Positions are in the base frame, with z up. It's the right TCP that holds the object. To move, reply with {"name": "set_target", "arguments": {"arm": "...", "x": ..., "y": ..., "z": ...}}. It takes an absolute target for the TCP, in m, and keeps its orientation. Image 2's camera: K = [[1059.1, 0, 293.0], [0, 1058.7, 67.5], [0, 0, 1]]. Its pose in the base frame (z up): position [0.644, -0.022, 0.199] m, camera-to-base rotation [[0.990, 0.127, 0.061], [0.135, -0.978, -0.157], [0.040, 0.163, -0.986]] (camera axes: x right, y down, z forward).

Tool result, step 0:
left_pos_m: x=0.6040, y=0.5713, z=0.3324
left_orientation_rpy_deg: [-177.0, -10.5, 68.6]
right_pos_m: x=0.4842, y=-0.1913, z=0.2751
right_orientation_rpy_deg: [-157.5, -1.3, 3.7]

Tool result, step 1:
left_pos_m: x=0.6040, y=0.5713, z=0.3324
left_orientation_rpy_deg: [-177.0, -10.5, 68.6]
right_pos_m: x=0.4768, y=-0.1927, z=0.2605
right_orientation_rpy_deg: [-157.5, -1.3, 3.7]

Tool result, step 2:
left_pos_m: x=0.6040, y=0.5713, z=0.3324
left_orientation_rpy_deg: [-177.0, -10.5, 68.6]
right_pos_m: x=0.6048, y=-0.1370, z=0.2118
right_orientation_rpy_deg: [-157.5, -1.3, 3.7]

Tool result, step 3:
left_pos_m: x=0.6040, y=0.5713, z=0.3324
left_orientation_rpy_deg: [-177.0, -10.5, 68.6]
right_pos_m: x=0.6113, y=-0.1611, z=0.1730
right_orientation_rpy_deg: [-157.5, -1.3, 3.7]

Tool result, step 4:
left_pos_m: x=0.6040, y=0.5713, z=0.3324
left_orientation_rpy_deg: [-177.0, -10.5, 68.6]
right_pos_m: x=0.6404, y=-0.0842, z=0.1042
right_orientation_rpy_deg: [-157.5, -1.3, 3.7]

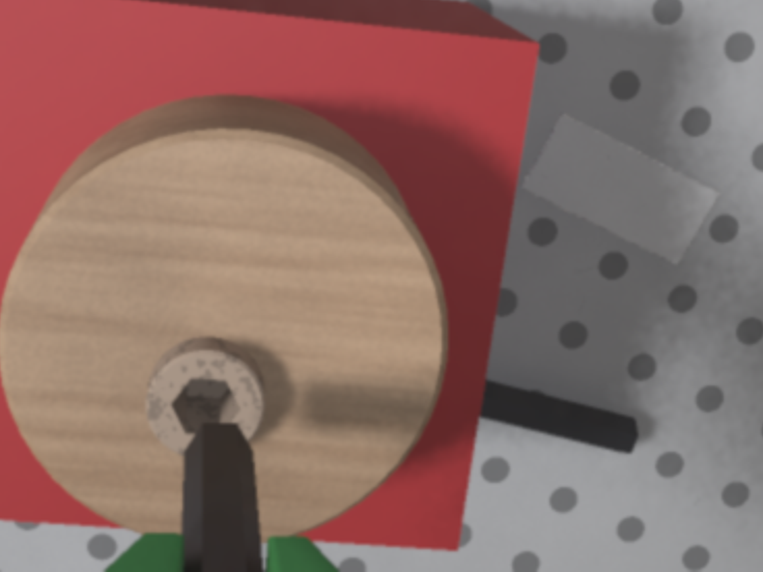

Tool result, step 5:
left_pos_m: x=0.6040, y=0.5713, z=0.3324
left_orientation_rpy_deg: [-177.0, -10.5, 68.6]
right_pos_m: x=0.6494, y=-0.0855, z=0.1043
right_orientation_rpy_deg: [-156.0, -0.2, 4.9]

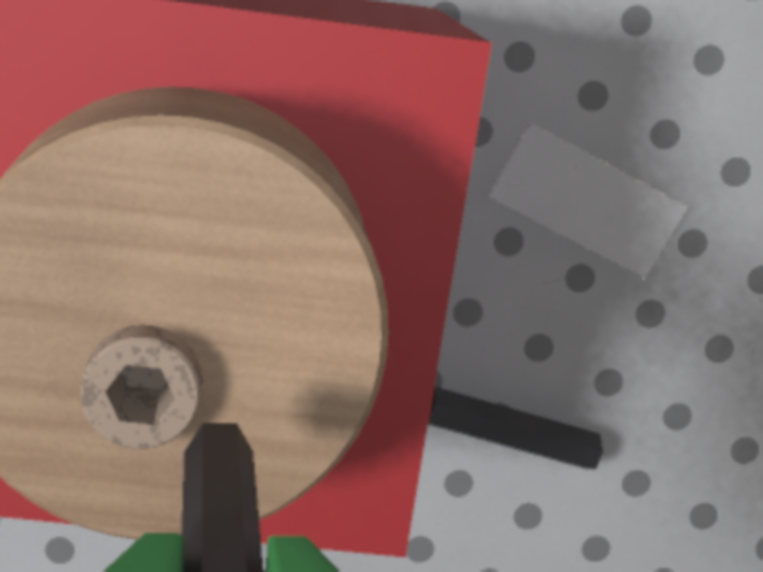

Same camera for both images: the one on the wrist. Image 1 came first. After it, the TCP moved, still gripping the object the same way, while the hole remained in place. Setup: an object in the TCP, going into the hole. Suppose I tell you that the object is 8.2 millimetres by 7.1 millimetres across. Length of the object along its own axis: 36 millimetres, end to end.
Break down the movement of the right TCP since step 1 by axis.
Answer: x=0.1726, y=0.1072, z=-0.1562

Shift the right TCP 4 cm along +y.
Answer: {"name": "set_target", "arguments": {"arm": "right", "x": 0.6494, "y": -0.0455, "z": 0.1043}}
